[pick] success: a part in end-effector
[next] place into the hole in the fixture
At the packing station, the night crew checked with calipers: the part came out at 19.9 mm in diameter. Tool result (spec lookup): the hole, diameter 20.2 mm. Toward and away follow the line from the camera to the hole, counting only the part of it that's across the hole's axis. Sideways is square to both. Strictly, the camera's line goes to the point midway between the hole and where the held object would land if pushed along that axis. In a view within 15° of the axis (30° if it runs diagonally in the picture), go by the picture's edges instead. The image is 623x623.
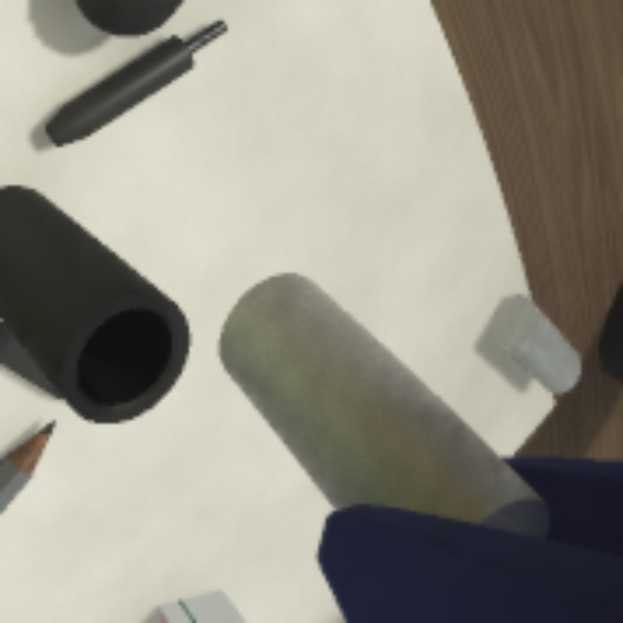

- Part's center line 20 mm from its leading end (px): [337, 398]

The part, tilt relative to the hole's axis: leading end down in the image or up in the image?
Up

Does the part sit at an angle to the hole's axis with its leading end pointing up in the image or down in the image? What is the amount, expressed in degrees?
6° up
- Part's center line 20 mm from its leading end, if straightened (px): [350, 392]
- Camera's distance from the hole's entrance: 17.4 cm
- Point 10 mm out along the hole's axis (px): [153, 387]
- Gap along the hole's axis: 28.0 mm
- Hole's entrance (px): [128, 360]
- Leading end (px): [273, 330]

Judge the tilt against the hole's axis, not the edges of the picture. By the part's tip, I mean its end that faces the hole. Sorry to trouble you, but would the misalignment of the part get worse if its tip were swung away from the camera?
Yes
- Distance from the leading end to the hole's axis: 20.8 mm
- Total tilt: 7°
